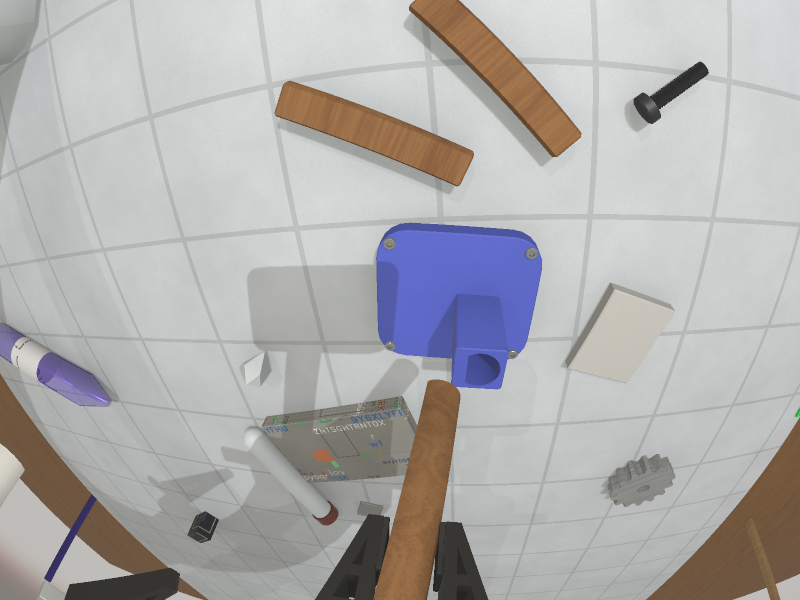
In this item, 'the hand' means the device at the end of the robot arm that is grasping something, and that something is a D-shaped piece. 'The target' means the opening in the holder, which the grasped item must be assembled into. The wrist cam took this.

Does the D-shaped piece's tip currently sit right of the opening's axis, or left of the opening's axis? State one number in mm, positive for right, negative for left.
-13.4

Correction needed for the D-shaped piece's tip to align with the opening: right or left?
Right

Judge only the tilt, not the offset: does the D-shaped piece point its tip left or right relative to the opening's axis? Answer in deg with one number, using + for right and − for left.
5.3

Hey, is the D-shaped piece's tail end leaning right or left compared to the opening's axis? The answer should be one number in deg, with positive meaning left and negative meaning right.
5.3

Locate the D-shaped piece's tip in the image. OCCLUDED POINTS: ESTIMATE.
(439, 394)

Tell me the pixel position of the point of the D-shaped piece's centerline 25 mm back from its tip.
(426, 454)

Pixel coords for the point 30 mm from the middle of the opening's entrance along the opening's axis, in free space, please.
(482, 437)

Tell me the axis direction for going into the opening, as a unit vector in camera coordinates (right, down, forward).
[0.11, -0.52, 0.85]

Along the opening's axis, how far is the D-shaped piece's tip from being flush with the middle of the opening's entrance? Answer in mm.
12.5 mm

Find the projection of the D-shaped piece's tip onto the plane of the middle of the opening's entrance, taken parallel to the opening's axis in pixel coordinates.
(440, 368)
